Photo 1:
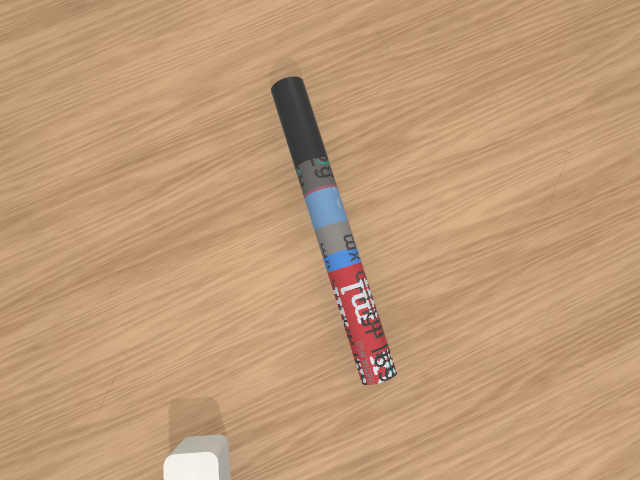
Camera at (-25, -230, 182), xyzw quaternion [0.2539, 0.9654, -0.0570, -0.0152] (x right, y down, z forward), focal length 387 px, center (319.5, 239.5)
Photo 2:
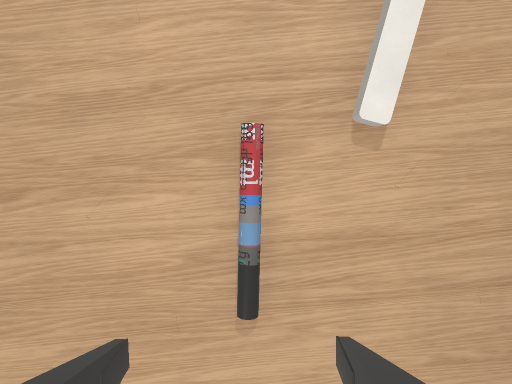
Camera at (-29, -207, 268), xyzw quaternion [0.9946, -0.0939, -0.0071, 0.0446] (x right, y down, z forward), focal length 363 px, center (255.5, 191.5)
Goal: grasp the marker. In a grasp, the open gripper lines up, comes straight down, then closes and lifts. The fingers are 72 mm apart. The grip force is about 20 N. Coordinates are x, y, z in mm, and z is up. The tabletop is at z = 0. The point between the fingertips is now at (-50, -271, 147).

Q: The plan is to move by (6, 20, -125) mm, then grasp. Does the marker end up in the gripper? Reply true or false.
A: false

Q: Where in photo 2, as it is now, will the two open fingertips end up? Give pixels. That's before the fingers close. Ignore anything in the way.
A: (195, 226) and (300, 224)

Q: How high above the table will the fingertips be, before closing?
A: 22 mm

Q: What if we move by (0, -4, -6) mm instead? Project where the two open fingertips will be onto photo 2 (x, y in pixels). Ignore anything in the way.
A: (137, 354) and (334, 352)
